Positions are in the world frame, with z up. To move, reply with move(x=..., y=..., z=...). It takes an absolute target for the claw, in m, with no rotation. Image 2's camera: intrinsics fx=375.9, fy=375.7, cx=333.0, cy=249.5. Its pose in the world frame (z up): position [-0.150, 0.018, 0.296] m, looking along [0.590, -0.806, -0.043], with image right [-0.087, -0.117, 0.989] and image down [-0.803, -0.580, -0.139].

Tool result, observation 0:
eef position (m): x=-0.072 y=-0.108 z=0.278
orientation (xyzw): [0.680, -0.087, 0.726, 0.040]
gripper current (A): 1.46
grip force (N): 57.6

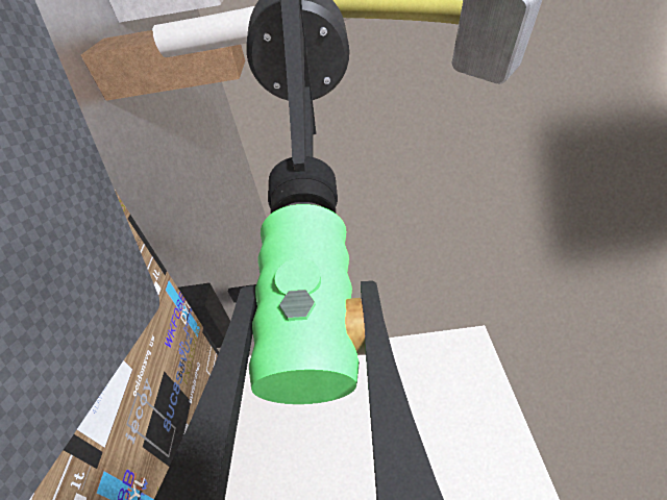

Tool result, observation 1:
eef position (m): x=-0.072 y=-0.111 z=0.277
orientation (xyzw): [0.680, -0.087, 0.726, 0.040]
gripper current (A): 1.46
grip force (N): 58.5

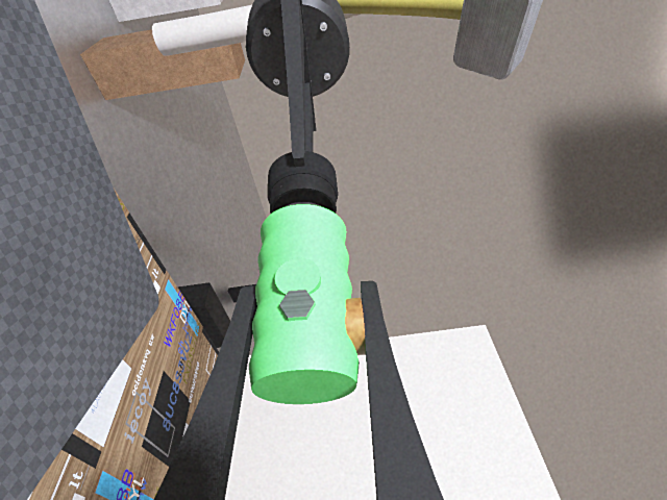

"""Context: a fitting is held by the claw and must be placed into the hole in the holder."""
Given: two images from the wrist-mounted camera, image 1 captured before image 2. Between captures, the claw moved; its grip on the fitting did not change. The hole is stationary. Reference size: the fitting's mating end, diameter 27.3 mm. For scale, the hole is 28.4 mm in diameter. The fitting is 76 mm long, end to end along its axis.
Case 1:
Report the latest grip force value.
58.5 N

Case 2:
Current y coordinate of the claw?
-0.111
